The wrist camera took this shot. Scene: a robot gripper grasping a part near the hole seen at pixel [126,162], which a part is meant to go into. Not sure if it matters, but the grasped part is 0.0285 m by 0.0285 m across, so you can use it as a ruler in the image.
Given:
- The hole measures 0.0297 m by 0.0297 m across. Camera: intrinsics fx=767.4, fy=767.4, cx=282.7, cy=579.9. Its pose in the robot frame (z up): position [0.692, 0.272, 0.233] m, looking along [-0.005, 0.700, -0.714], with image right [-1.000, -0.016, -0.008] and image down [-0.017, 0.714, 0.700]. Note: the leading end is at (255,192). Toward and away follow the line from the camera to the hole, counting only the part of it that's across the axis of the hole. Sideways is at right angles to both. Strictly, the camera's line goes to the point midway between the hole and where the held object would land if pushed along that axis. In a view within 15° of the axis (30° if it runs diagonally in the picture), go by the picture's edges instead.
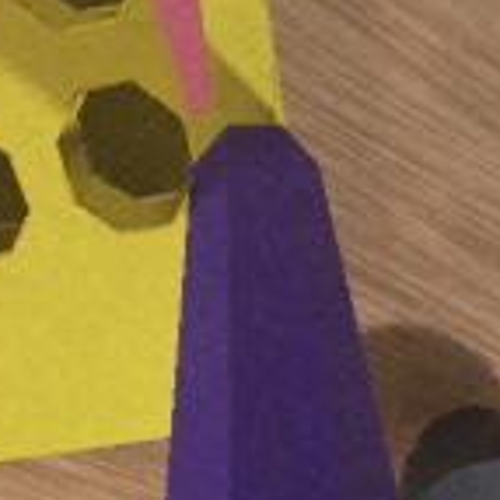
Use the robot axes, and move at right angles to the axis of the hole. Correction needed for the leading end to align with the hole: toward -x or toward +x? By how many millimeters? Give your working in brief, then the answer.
Move to the right ≈ -29.2 mm, along [-0.94, 0.35, 0.00]
Move away from the viewer ≈ 5.6 mm, along [0.35, 0.94, 0.00]
x: -29.2 × -0.94 + 5.6 × 0.35 = 29.4 mm
So: 29.4 mm +x
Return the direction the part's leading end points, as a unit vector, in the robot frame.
[0.06, -0.04, -1.00]
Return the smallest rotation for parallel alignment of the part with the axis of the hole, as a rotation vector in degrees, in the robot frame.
[2, 4, 0]
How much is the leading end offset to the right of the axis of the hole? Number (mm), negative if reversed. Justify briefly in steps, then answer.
Leading end at (255,192), hole at (126,162)
Gap along the axis ≈ 2.4 mm
Pushed straight in, it lands at (256,189)
Its miss has a component of 132.8 px to the right
Scale that way ≈ 4.54 px/mm
Offset = 132.8 / 4.54 = 29.3 mm
So: 29.3
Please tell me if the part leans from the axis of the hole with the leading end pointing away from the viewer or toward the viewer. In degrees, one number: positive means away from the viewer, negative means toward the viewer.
-1
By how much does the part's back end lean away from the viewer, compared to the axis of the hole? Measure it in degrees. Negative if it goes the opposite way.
1
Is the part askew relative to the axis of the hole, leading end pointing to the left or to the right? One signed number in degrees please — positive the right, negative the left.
-4
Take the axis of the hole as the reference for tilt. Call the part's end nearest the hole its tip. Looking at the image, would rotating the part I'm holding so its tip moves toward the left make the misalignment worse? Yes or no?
Yes
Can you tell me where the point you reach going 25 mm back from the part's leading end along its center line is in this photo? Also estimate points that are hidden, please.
(259,238)
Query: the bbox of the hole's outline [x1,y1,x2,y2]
[57, 84, 194, 232]
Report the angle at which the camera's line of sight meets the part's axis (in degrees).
20
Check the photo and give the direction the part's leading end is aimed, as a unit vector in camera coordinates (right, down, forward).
[-0.05, -0.73, 0.69]
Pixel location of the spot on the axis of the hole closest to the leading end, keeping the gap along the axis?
(124,166)
